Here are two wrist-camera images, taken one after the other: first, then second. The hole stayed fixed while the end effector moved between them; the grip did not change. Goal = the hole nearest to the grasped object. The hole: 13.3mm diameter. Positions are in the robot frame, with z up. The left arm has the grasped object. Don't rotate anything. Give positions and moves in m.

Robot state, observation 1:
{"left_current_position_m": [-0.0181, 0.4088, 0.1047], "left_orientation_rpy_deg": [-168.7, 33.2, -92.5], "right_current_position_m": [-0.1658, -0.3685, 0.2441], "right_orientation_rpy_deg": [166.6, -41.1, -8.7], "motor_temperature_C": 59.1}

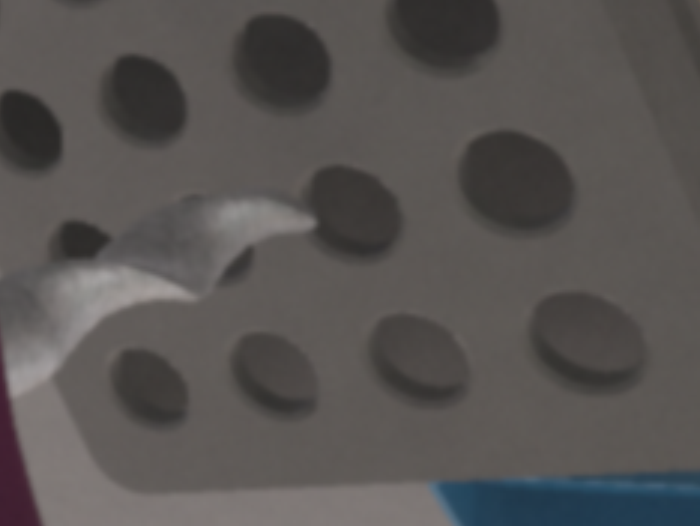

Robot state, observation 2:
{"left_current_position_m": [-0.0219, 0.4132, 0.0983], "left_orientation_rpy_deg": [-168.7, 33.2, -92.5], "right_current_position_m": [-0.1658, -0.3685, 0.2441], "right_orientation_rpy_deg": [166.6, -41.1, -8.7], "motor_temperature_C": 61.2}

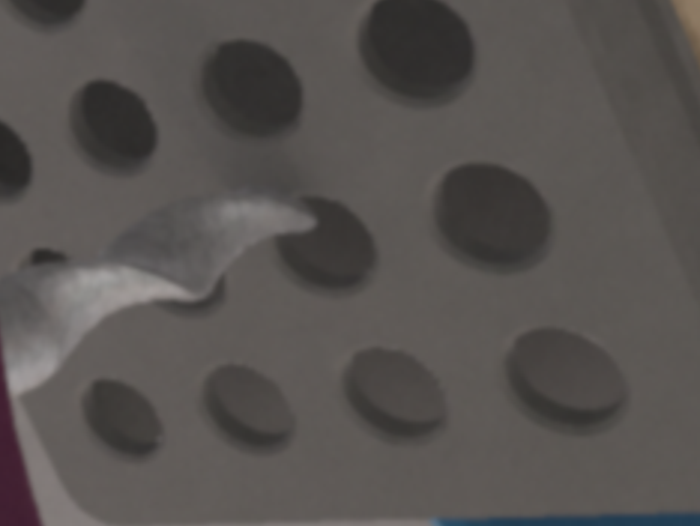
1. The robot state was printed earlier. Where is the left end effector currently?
[-0.0219, 0.4132, 0.0983]
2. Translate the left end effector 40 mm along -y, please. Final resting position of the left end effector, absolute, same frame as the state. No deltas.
[-0.0219, 0.3732, 0.0983]
